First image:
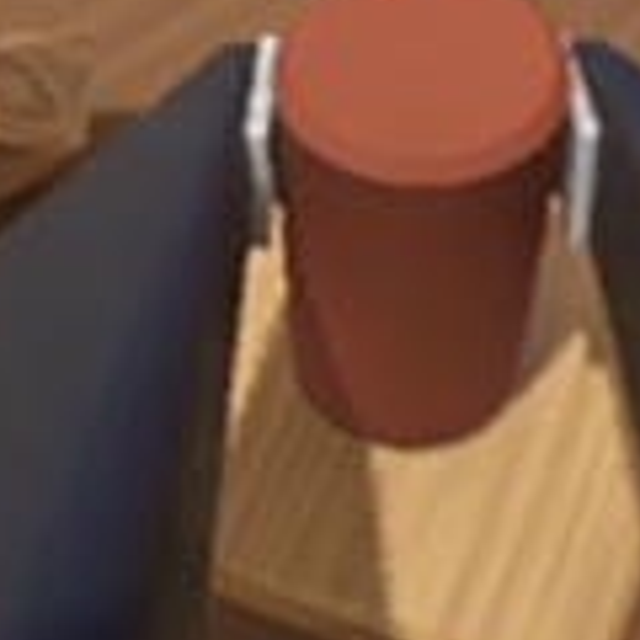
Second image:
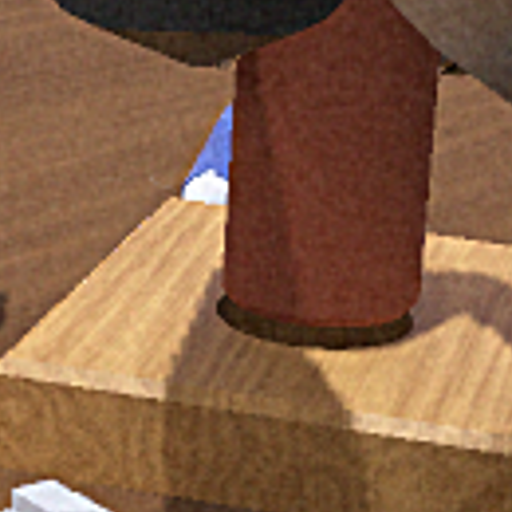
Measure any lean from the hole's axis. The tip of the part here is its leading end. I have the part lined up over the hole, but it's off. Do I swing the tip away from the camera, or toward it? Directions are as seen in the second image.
Away from the camera.
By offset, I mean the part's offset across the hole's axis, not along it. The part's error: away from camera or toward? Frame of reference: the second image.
Toward the camera.
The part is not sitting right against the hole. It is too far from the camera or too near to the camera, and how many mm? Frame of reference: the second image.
Too near to the camera, by 1.7 mm.
